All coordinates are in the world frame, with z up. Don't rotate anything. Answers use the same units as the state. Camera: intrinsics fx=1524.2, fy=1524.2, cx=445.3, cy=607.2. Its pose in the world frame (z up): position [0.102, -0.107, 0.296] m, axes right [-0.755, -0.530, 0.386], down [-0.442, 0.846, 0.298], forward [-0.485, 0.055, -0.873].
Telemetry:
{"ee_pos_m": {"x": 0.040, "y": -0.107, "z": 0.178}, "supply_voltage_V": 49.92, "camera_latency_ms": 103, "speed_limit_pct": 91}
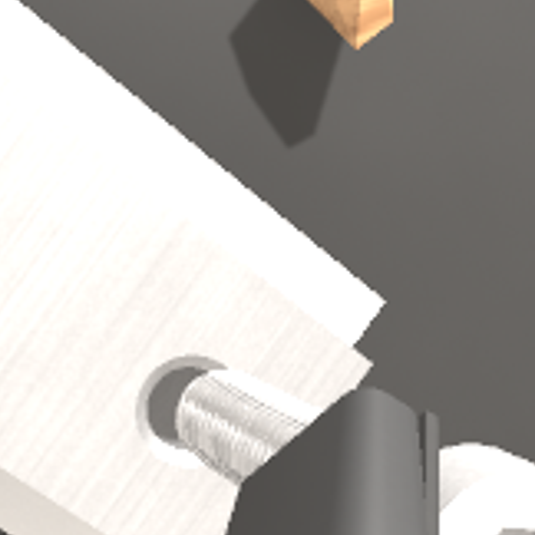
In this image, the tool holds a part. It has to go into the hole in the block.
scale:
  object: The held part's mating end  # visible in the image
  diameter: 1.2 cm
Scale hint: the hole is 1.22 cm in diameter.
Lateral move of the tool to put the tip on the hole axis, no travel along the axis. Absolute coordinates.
{"x": 0.032, "y": -0.104, "z": 0.178}
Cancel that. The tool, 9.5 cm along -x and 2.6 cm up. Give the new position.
{"x": -0.055, "y": -0.107, "z": 0.204}
